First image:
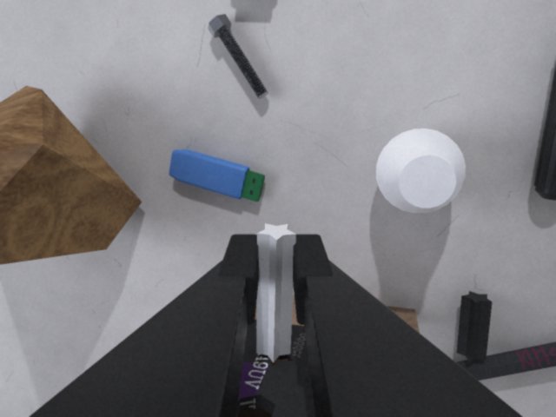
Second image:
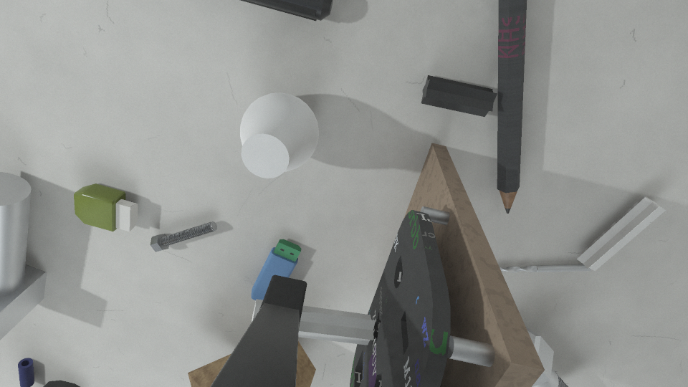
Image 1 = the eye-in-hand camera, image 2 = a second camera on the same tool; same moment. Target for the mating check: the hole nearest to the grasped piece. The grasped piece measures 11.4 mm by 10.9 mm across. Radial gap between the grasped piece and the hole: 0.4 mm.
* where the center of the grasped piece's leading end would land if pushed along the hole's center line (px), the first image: (273, 355)
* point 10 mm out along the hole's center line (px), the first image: (277, 328)
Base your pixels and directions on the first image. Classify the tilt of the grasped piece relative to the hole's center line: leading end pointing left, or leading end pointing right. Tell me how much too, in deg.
1.1° left
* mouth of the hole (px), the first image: (276, 354)
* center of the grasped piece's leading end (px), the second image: (370, 329)
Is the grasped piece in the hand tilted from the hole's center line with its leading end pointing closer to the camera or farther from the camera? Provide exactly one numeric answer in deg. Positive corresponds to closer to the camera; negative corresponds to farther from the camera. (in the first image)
-9.4
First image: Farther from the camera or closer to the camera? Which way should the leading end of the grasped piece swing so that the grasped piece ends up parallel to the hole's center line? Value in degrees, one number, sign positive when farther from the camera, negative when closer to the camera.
-9.4
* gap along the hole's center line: 2 mm
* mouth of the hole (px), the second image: (376, 327)
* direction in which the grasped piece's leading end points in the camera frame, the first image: [-0.02, 0.92, 0.39]
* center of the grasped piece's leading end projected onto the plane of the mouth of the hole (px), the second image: (376, 331)
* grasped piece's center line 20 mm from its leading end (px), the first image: (274, 301)
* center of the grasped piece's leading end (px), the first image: (273, 349)
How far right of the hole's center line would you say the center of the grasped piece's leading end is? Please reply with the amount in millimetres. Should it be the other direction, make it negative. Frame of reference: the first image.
-1
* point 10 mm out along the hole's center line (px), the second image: (352, 322)
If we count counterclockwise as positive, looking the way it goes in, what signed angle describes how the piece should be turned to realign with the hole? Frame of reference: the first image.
-13.9°
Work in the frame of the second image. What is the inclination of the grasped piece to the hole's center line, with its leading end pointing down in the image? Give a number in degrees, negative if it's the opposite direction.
-4.3
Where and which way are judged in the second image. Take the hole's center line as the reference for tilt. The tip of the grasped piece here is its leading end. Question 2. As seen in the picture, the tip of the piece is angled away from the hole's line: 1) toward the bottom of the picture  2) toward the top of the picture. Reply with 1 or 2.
2
